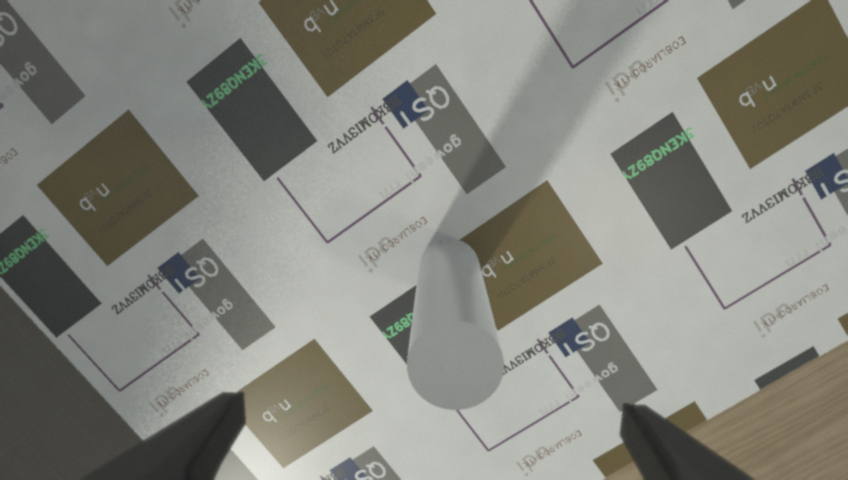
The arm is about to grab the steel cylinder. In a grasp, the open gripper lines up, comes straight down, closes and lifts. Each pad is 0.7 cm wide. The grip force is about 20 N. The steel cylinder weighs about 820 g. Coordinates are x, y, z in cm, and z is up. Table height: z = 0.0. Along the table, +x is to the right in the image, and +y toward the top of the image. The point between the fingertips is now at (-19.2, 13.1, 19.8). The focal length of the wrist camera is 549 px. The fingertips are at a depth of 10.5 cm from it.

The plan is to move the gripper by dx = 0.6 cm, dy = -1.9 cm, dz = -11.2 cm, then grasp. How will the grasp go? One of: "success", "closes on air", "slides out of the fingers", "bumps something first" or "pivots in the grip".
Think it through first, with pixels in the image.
Open fingertips: (360, 301) and (541, 305)
Their height above the table: 8.6 cm
Way in: clear.
The fingers overlap it by 3.3 cm from their tips.
Width at the pads: 3.0 cm
Once gripped, the pads press on it about 5° from head-on.
Weight: about 820 g
Center of mass: (451, 305), 1.1 cm horizontally from the middle of where it's gripped
The pads can hold that.
Answer: success
